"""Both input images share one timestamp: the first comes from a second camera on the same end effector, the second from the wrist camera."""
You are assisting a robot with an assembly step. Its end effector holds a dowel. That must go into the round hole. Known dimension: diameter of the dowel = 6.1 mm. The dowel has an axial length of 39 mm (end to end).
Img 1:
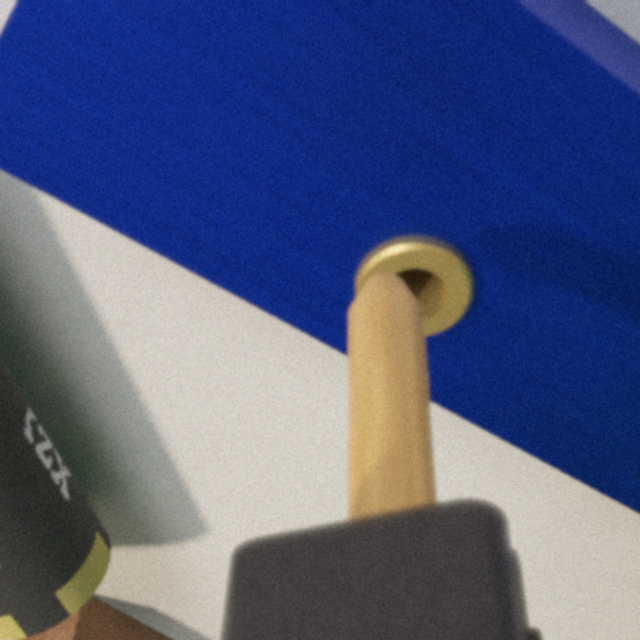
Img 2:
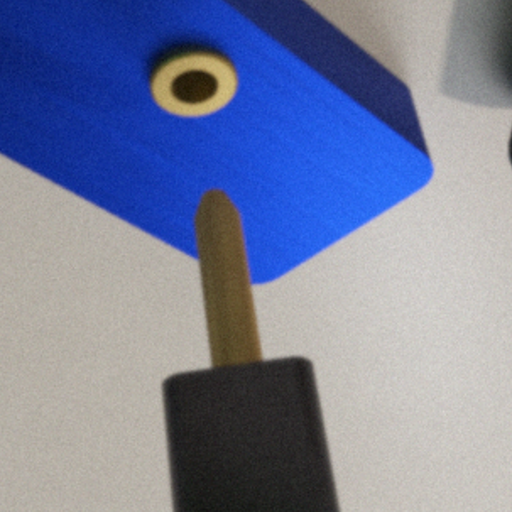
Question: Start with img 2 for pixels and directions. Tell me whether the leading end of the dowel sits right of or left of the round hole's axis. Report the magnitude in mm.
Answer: right, 0.6 mm
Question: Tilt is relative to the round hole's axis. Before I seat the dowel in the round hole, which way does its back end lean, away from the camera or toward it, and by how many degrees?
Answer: Toward the camera, by 2 degrees.
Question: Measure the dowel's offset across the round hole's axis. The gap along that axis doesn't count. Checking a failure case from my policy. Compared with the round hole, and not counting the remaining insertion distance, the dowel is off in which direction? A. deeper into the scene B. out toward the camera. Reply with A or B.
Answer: A
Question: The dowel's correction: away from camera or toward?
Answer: Toward the camera.
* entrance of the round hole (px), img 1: [414, 294]
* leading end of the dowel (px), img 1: [384, 289]
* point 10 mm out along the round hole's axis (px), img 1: [418, 362]
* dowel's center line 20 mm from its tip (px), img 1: [391, 470]
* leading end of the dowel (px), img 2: [214, 197]
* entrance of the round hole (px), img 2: [194, 87]
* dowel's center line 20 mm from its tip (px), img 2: [231, 321]
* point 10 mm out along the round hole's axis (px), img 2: [202, 143]
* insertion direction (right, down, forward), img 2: [-0.14, -0.78, 0.61]
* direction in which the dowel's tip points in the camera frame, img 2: [-0.14, -0.75, 0.64]
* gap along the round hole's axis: 10.9 mm
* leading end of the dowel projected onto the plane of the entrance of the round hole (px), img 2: [205, 135]
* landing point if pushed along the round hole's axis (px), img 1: [383, 216]
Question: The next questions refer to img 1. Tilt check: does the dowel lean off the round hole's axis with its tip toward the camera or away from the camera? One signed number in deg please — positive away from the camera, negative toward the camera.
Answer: -2
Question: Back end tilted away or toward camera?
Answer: away
